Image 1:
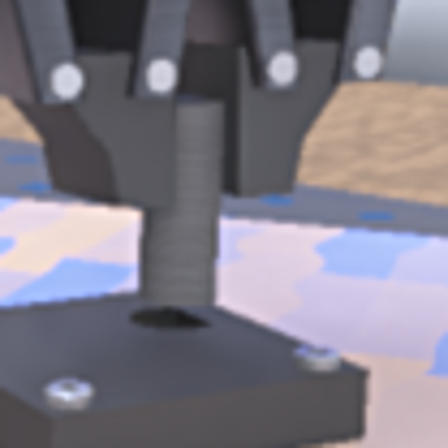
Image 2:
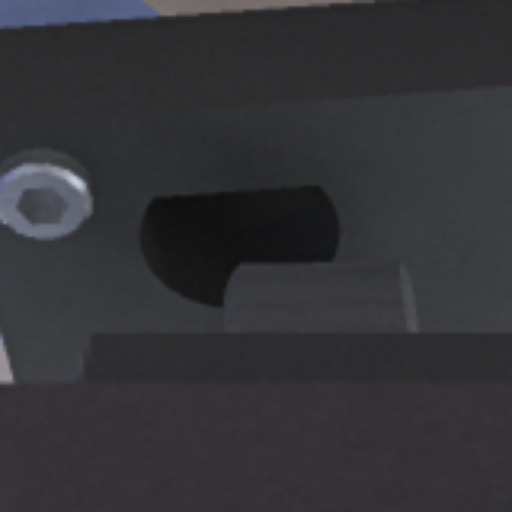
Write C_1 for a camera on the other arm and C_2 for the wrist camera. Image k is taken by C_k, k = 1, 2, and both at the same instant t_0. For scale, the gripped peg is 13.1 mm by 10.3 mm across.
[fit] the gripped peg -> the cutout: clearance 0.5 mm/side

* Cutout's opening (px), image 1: (172, 318)
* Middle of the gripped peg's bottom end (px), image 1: (178, 297)
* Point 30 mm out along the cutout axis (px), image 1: (179, 132)
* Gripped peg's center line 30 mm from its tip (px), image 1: (185, 104)
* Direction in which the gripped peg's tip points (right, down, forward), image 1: [-0.01, 0.96, 0.29]
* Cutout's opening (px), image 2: (240, 237)
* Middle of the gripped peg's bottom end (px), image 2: (318, 303)
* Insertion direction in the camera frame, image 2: [-0.06, -0.72, 0.69]
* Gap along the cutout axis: 4.9 mm
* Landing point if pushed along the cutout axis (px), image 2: (313, 254)
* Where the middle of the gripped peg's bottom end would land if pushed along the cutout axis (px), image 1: (177, 327)

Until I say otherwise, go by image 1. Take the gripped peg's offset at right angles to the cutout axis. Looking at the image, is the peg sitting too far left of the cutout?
No

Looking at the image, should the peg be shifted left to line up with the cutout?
Yes

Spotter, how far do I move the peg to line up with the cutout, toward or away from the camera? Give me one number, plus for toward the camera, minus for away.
-5.5 mm

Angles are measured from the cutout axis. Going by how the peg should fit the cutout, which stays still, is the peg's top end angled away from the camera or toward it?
The top end is angled 2 degrees away from the camera.

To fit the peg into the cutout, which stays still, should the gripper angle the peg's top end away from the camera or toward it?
Angle the top end 2 degrees toward the camera.

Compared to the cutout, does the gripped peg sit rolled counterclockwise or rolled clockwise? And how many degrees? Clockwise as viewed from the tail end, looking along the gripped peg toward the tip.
Clockwise, 3 degrees
